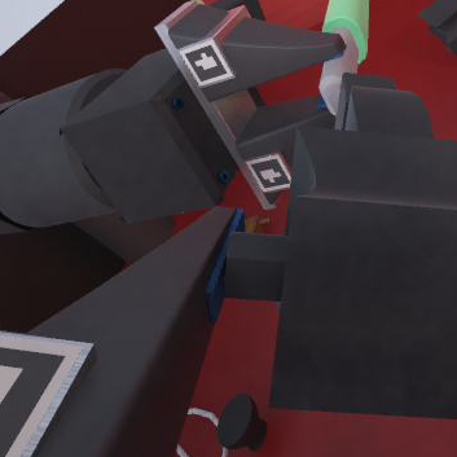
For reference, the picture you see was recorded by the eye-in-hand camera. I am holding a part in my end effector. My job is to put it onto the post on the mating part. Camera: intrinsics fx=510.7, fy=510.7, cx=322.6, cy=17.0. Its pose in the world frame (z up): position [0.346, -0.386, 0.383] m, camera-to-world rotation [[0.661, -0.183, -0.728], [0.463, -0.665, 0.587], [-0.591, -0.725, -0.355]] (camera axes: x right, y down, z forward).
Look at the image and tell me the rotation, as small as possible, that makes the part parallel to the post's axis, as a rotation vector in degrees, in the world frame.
[-1, -2, -7]

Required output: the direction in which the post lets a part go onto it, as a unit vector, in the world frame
[-0.55, 0.83, -0.12]

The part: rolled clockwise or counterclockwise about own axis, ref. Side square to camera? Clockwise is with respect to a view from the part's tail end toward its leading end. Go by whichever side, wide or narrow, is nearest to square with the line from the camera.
Clockwise

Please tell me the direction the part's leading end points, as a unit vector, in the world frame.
[-0.65, 0.75, -0.10]

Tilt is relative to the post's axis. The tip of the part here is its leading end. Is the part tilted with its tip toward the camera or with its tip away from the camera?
It's tilted 3.4° with its tip away from the camera.

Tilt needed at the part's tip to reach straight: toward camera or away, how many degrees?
Toward, 3.4°

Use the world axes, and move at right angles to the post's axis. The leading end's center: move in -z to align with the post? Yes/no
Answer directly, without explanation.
Yes

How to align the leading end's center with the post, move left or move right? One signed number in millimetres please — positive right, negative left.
-8

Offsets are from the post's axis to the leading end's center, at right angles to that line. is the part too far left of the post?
no

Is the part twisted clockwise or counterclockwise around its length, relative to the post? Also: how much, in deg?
30.0 degrees clockwise

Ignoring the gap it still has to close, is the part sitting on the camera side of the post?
Yes

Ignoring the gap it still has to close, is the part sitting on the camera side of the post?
Yes

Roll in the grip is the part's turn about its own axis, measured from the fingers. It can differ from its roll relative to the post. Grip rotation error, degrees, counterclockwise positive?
-5.9°

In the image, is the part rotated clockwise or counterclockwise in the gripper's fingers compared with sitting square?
clockwise

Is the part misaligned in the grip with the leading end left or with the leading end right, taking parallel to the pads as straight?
Left
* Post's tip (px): (336, 99)
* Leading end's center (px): (363, 108)
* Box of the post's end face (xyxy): [325, 84, 348, 115]
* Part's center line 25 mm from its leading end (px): (372, 158)
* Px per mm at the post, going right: 3.0
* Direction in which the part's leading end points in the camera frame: [-0.02, -0.31, 0.95]
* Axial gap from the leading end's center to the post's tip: 19 mm
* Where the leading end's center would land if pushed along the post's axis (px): (364, 78)
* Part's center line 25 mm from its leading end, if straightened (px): (360, 162)
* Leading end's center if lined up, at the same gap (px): (332, 131)
